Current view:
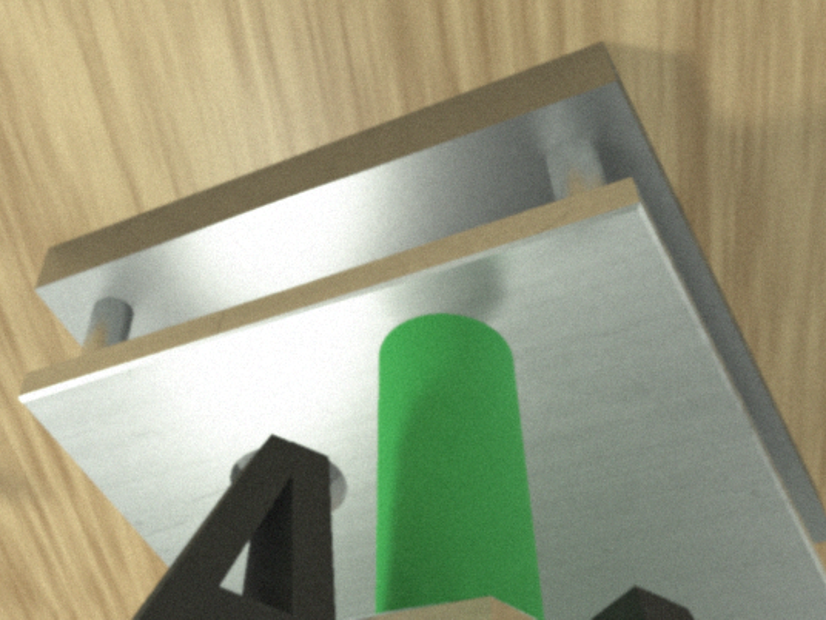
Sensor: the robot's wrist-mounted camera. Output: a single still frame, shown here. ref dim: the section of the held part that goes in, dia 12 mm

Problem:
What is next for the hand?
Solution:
Shift the held part 15.3 mm left and 25.7 mm away from the camera. Then guide it straight in.
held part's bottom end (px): x=445, y=361
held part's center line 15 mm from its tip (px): x=452, y=504
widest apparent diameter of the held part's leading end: 135 px
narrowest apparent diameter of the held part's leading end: 92 px
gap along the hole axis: 4.9 mm
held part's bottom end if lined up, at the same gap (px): x=285, y=524
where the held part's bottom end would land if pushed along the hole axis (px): x=441, y=321
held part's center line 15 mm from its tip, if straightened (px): x=457, y=506
